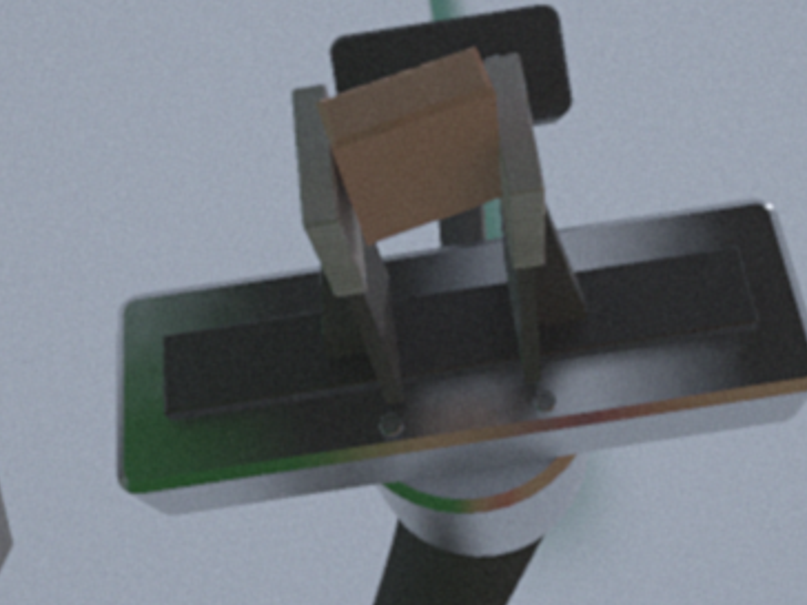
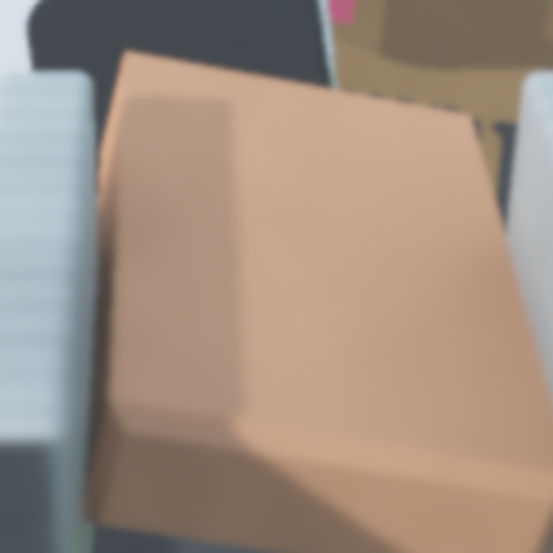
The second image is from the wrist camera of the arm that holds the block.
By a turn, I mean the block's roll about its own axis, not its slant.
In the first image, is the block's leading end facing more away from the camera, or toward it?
Toward
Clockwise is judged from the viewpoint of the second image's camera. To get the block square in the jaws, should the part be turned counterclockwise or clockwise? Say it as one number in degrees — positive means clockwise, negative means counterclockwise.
-12.2
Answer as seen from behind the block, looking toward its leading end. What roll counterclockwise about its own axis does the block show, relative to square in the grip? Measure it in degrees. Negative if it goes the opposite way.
-12.2
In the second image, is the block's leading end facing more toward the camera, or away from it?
Away
